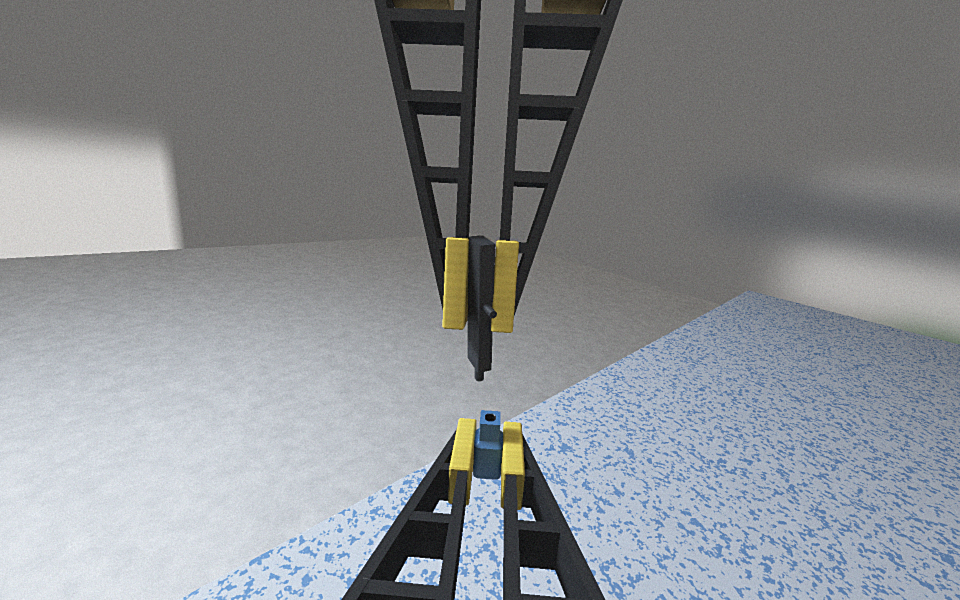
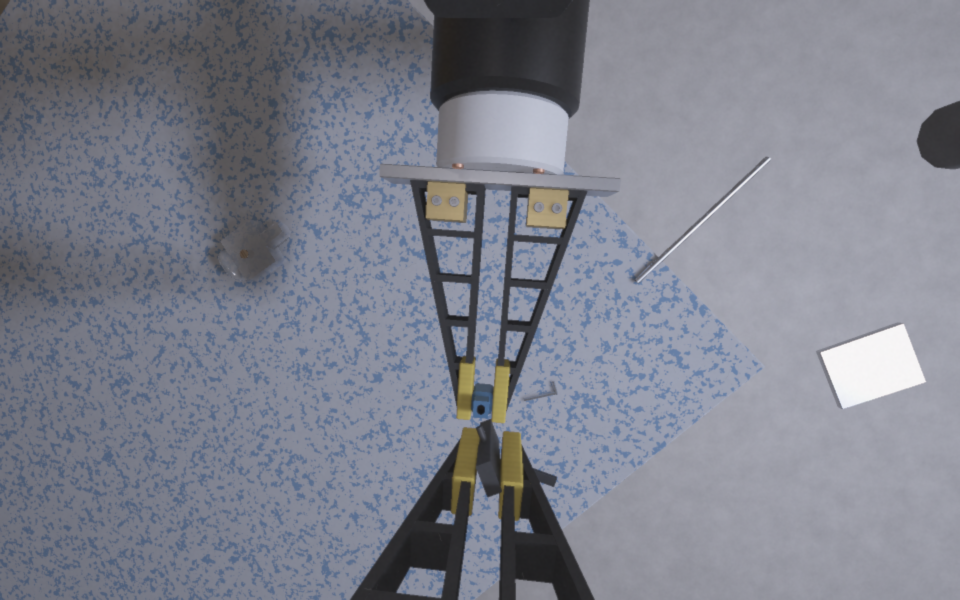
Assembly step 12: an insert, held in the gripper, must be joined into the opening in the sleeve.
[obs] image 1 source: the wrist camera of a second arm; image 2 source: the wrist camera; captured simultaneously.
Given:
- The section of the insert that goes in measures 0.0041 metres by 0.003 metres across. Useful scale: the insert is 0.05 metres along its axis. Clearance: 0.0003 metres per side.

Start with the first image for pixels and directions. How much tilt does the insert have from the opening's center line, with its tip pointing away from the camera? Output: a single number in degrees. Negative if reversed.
5
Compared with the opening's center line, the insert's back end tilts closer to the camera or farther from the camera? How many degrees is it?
5° closer
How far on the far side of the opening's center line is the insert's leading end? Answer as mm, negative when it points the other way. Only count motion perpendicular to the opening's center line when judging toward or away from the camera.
2
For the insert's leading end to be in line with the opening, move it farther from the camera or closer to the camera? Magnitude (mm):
2 mm closer
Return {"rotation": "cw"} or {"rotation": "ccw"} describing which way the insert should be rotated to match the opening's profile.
{"rotation": "cw"}
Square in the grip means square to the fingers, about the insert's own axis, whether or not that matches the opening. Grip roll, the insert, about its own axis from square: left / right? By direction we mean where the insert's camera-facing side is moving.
Right
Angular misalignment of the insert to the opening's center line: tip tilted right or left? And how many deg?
2° right
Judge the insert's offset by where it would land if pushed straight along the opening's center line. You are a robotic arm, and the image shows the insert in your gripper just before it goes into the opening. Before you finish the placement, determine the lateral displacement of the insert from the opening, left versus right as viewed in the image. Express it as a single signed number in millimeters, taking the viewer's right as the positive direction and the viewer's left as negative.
-5 mm
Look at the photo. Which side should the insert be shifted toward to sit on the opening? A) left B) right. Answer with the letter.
B
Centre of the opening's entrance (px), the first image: (490,417)
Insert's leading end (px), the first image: (479,378)
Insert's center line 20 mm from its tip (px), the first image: (479,327)
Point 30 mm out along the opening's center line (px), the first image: (495,340)
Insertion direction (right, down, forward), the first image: [-0.05, 0.95, 0.32]
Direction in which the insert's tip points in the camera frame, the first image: [-0.01, 0.91, 0.40]
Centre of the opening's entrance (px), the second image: (480,409)
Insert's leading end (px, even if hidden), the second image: (489,427)
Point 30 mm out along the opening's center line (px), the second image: (476,437)
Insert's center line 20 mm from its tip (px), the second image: (489,444)
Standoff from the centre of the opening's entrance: 14 mm
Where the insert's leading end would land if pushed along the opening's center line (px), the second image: (490,415)
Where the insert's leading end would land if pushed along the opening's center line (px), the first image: (477,412)
